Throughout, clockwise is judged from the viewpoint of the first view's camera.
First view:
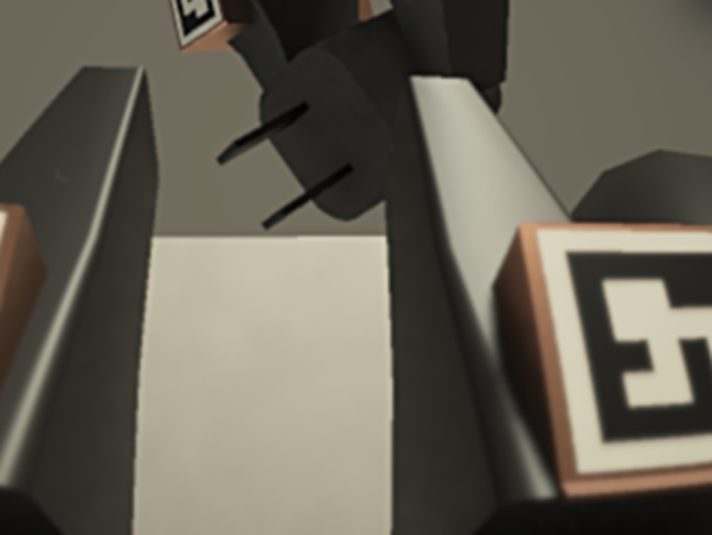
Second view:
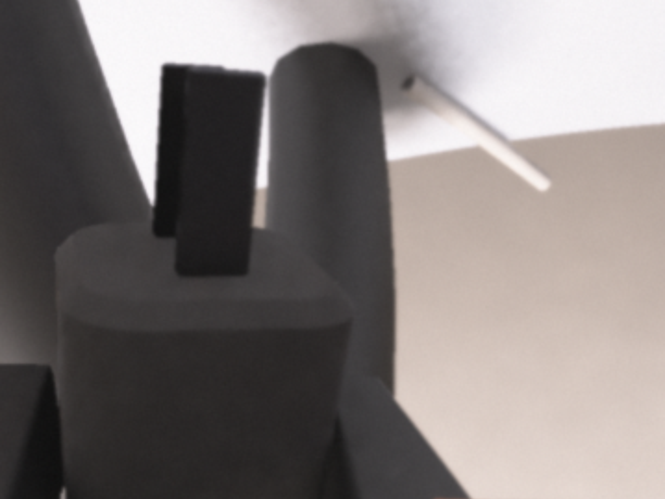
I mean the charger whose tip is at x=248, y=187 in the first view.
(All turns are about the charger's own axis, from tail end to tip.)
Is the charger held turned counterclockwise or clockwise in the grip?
counterclockwise
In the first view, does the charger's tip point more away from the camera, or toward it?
toward
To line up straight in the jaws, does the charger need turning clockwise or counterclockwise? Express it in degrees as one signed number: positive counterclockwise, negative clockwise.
-12
